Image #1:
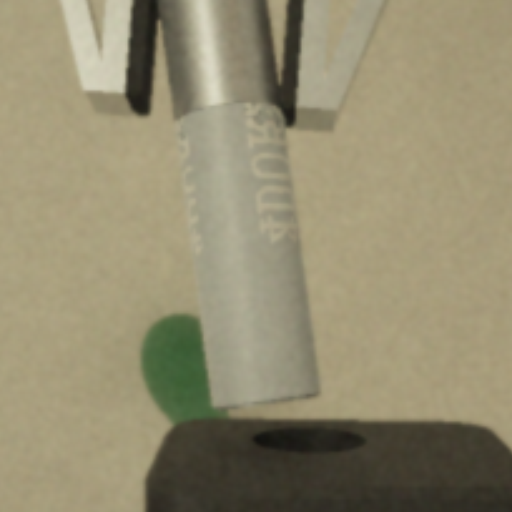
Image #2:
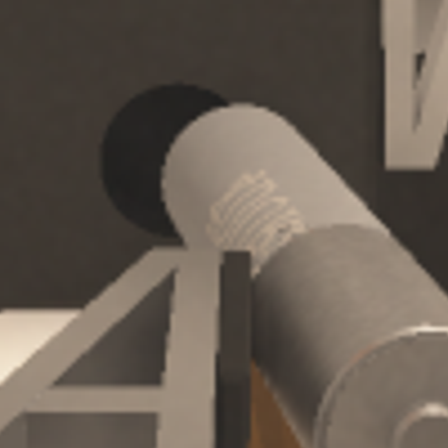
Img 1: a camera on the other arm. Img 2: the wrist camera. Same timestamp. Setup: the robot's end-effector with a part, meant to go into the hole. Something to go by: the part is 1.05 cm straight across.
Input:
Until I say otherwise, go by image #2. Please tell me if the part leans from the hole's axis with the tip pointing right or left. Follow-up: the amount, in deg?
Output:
left, 9°
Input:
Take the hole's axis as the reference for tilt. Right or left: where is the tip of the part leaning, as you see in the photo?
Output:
left
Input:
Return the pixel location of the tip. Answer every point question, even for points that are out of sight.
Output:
(236, 177)
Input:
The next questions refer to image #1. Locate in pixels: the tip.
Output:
(268, 403)
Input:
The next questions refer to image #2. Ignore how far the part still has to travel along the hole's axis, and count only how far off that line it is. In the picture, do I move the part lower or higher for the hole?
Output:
Move it higher in the picture.
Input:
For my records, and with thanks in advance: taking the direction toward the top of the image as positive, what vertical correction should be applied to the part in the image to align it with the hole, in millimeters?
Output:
+0.9 mm
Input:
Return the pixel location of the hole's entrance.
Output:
(177, 160)
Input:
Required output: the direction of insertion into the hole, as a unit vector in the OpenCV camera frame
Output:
[-0.11, -0.02, 0.99]
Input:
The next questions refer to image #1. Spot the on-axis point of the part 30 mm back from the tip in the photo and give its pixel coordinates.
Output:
(225, 92)
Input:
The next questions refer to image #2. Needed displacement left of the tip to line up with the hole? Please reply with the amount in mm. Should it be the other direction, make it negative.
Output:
4.0
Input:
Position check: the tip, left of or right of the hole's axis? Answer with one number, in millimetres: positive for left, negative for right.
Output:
-4.0
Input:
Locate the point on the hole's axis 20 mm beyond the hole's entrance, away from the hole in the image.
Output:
(184, 193)
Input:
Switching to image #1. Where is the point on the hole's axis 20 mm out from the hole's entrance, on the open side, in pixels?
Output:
(313, 227)
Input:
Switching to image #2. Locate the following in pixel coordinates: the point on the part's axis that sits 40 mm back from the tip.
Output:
(399, 401)
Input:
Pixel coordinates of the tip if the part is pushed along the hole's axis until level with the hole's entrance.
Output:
(233, 172)
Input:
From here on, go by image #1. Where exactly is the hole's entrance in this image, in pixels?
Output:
(309, 439)
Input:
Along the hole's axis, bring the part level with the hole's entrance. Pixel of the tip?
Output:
(267, 436)
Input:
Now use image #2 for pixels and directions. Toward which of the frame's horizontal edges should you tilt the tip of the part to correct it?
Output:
Toward the bottom edge
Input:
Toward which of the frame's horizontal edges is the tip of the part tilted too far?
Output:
Toward the top edge
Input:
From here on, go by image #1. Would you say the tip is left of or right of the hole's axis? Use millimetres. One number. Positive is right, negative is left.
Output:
-4.0
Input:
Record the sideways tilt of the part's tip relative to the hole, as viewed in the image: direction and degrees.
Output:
Right, 9°
